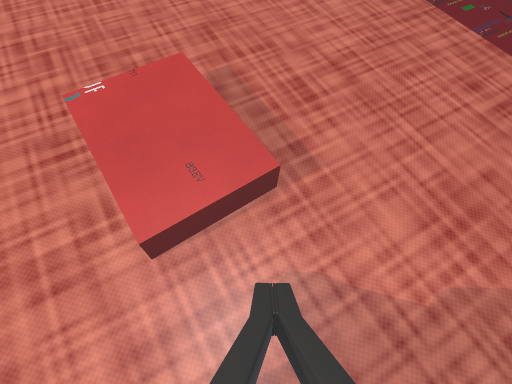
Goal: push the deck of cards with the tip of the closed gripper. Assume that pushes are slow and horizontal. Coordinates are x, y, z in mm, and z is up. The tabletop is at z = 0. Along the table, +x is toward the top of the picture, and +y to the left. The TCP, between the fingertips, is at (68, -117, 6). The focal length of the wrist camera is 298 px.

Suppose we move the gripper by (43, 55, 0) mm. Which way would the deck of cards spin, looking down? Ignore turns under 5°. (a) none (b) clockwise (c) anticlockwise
b

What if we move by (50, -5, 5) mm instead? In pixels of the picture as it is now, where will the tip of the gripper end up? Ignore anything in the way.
(281, 173)

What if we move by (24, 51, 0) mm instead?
(143, 232)
